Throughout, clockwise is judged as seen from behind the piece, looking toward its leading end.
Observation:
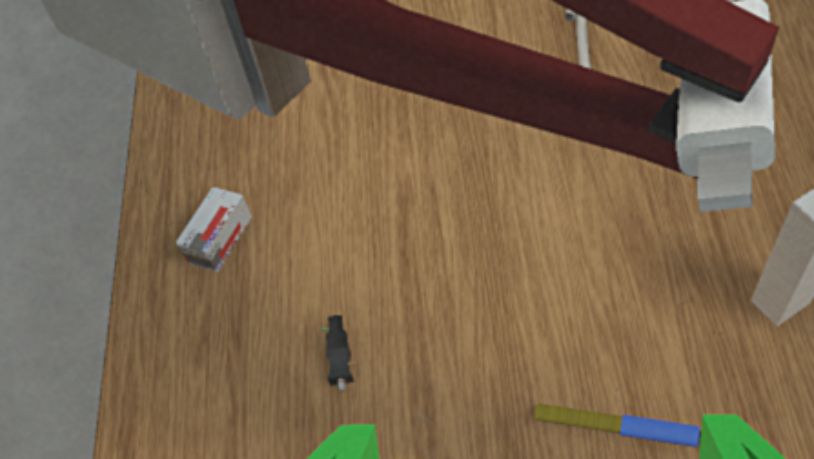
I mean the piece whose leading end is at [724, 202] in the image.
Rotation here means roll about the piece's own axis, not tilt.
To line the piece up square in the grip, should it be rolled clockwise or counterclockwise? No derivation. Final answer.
counterclockwise
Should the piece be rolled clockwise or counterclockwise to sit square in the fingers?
counterclockwise
